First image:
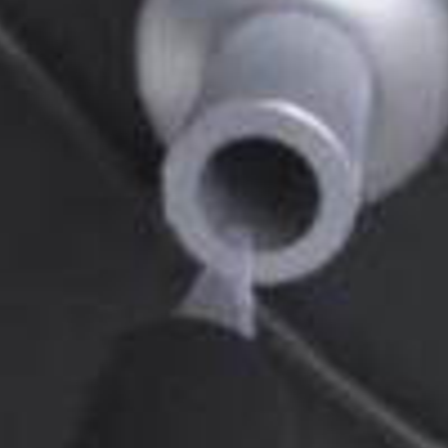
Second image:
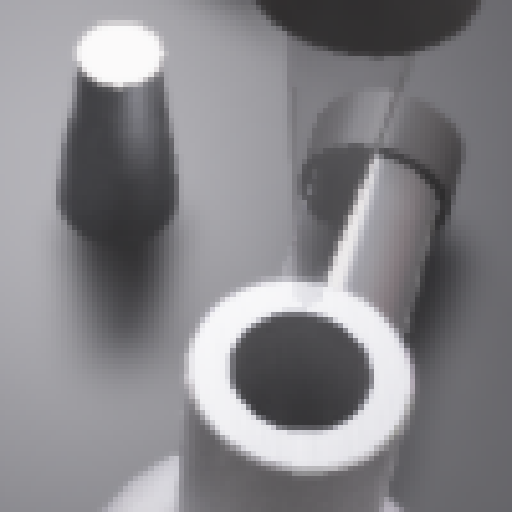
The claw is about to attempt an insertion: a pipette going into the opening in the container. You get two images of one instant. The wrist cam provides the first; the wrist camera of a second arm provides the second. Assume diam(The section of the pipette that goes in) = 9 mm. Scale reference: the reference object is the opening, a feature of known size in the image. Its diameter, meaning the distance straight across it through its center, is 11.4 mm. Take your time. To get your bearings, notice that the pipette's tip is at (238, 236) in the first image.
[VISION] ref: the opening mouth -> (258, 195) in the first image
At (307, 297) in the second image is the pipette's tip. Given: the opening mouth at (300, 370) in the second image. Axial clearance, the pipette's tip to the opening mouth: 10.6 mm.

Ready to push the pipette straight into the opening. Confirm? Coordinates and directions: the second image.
Yes. It's lined up and straight, so push it straight in.
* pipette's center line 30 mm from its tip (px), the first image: (194, 392)
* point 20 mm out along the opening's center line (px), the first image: (234, 280)
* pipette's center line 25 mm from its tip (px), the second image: (348, 61)
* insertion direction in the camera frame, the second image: [0.02, 0.63, 0.78]
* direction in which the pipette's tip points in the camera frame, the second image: [0.02, 0.63, 0.77]
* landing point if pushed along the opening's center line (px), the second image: (294, 375)
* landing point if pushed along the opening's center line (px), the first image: (251, 194)
